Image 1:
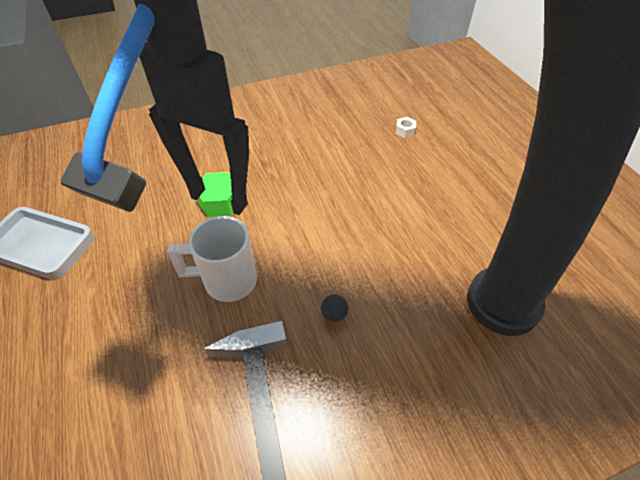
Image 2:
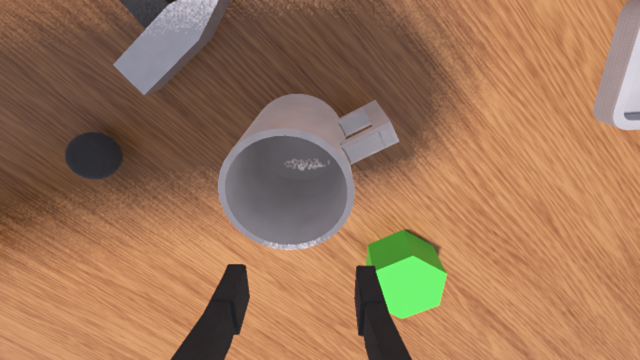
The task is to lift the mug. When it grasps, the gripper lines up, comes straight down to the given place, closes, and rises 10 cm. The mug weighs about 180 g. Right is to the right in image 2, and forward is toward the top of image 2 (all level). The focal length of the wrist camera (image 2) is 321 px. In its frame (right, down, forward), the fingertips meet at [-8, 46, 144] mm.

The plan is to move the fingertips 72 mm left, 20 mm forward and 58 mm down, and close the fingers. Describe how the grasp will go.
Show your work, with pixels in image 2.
Open fingertips: [145, 184] and [226, 184]
Their height above the table: 62 mm
Way in: a finger hits the mug at [226, 189].
Answer: A finger hits the mug on the way in.

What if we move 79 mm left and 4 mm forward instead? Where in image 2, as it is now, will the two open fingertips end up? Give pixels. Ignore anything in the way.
[72, 273] and [178, 274]

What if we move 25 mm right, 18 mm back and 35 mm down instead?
[307, 263] and [391, 263]

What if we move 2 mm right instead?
[251, 281] and [358, 282]

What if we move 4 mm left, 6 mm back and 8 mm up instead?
[235, 306] and [345, 307]

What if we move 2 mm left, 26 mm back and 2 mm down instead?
[250, 318] and [347, 319]

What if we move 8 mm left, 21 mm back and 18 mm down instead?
[243, 287] and [334, 288]

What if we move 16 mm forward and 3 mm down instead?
[246, 249] and [356, 250]
